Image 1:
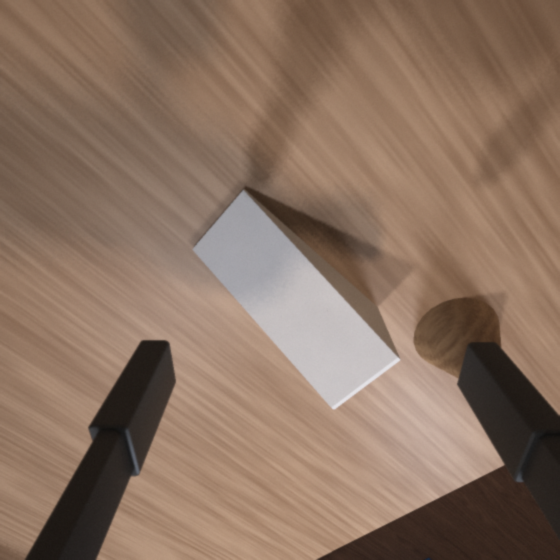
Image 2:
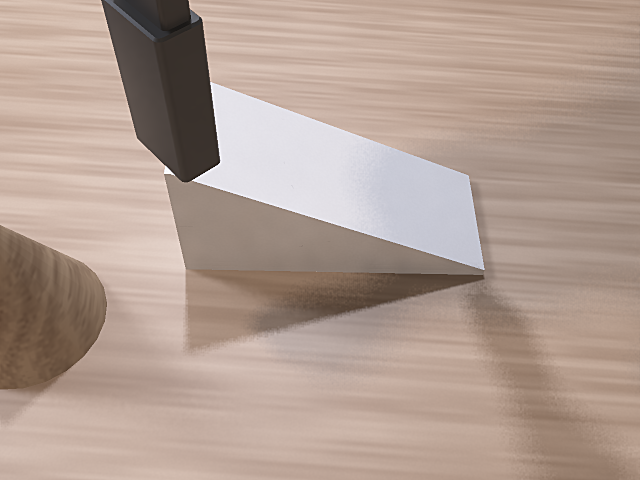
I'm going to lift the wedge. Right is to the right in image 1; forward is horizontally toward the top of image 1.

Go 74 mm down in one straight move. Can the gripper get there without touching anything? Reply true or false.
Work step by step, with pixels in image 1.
Path of the gripper's tip: [316, 363] to [306, 272]
Height above the table: 91 mm to 17 mm
Nothing is in the way.
Answer: true
